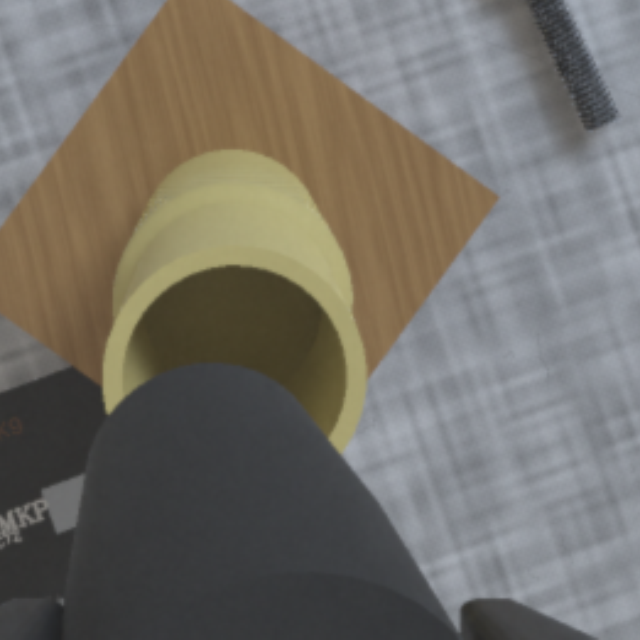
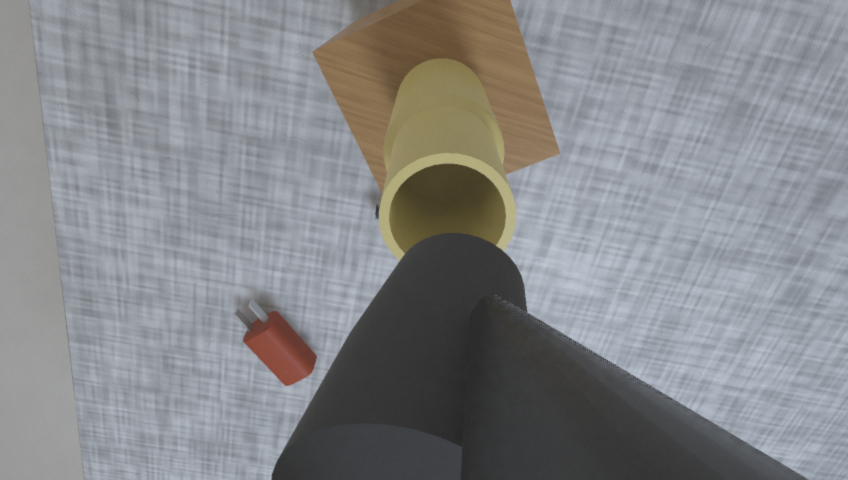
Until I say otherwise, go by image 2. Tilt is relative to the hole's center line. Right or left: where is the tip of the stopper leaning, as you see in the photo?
right
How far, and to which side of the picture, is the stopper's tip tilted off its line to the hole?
11° to the right
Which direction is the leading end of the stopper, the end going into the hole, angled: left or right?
right
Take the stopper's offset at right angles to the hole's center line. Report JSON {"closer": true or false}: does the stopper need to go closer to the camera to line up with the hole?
{"closer": false}
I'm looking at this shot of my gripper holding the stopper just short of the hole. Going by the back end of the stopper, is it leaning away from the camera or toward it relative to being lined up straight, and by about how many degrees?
Away from the camera, 2°
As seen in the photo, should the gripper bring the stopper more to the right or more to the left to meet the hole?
It should bring it more to the left.
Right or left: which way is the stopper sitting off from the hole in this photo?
right
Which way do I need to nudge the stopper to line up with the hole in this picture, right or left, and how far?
Left, 1 mm
